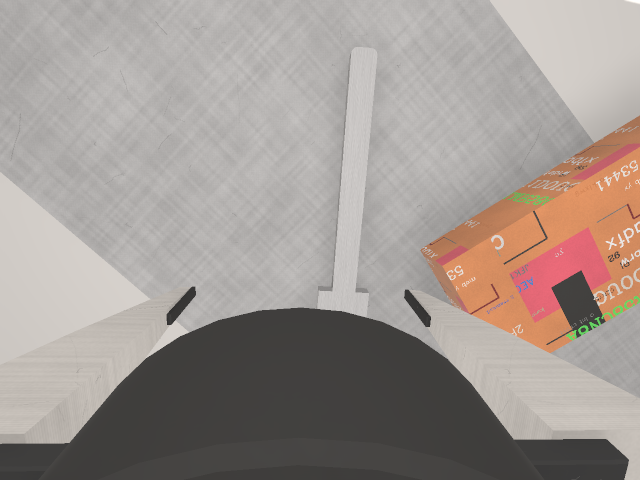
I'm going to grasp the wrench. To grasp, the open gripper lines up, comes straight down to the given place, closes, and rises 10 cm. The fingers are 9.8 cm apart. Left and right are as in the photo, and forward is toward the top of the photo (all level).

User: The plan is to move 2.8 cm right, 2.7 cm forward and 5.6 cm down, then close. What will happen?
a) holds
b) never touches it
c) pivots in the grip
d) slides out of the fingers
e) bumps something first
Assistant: a

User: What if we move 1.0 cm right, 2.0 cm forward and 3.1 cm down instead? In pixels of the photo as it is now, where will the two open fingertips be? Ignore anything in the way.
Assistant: (228, 235) and (407, 239)

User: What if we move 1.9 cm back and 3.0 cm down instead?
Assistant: (214, 303) and (387, 305)

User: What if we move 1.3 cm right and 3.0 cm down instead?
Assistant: (237, 270) and (412, 273)

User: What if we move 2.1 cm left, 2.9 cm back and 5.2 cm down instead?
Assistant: (191, 305) and (347, 307)
